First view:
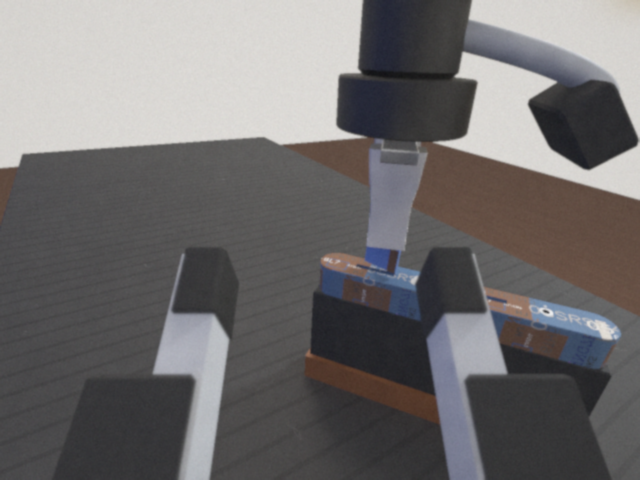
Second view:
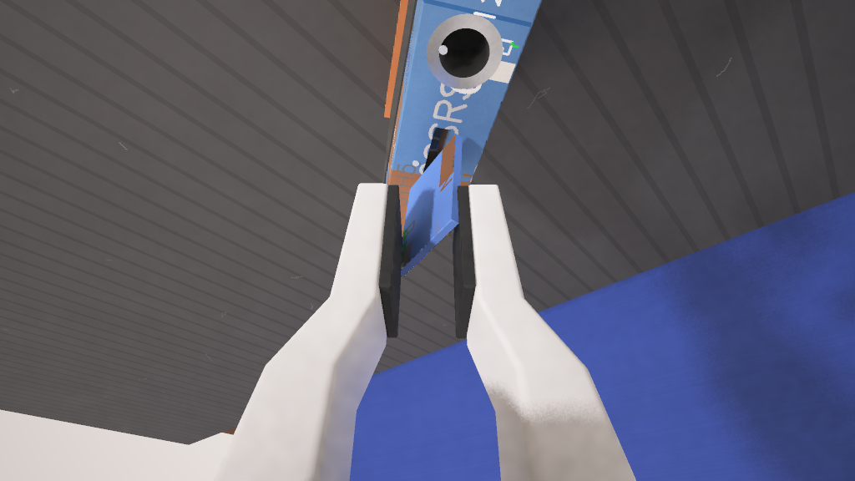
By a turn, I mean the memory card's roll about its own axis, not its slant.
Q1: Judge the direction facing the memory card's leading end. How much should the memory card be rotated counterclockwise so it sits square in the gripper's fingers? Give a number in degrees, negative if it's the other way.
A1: -32
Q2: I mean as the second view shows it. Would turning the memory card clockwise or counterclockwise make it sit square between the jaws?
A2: Counterclockwise
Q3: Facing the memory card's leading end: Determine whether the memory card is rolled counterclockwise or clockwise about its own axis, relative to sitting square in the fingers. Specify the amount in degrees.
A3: Counterclockwise, 32 deg
